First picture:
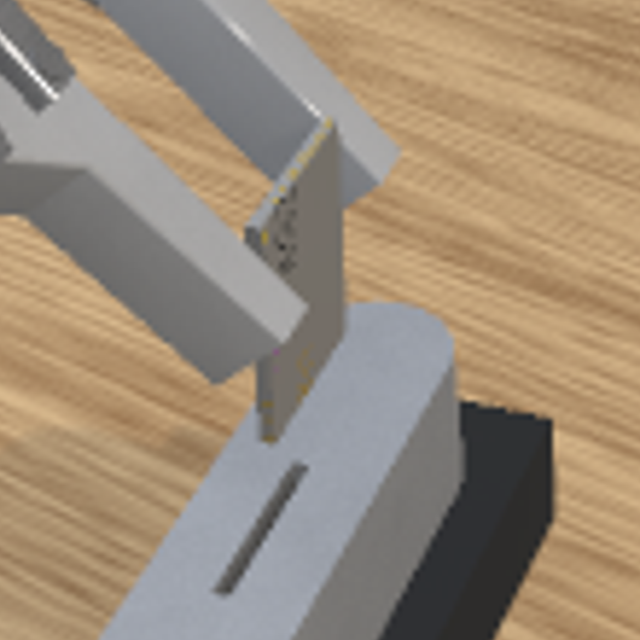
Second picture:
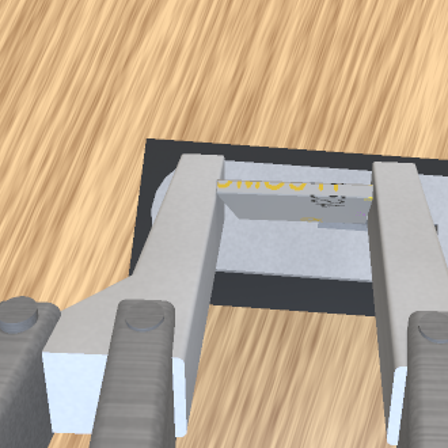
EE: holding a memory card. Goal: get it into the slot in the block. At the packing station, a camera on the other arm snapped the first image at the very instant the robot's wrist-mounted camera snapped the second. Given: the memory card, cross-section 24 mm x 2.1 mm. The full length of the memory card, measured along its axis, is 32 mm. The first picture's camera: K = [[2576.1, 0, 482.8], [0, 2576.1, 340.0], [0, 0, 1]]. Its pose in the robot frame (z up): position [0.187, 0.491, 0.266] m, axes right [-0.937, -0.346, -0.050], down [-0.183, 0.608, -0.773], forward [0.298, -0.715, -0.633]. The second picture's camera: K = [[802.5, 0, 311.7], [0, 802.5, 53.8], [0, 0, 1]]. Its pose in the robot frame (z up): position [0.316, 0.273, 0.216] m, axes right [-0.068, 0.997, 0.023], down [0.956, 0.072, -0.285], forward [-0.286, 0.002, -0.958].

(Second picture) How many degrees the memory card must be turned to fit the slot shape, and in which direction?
2° clockwise
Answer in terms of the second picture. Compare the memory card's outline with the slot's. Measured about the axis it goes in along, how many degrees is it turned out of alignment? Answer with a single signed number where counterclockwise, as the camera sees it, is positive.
+2 degrees
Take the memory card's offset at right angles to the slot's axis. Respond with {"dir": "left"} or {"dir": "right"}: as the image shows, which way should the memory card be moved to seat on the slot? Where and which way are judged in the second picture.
{"dir": "right"}
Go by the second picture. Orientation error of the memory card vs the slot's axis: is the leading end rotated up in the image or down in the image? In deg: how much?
2 degrees down
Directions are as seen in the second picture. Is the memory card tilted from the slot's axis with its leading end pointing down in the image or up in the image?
down
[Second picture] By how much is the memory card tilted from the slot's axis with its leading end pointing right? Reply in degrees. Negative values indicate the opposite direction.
+3
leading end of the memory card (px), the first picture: x=304, y=386
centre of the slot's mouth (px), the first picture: x=262, y=527
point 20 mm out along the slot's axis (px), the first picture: x=244, y=403
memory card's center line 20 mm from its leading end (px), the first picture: x=297, y=254
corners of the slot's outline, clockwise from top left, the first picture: x=292, y=461, x=310, y=465, x=229, y=597, x=211, y=592
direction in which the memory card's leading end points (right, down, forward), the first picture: [0.00, 0.80, 0.61]
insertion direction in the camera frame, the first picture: [0.05, 0.77, 0.63]
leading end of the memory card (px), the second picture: x=302, y=216
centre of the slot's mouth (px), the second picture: x=378, y=226
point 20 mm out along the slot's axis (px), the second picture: x=389, y=217
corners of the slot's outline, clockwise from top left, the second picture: x=318, y=215, x=438, y=224, x=437, y=236, x=317, y=227
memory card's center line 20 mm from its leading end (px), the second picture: x=297, y=200
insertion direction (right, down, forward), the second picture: [-0.02, 0.29, 0.96]
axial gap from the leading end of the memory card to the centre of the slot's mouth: 10.1 mm
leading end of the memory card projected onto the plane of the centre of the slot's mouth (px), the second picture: x=301, y=220
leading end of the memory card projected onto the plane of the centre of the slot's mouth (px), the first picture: x=311, y=446
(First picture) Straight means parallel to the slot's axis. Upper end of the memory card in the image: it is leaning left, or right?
right
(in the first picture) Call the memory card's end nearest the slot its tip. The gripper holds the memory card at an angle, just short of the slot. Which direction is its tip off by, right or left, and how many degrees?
Left, 3 degrees
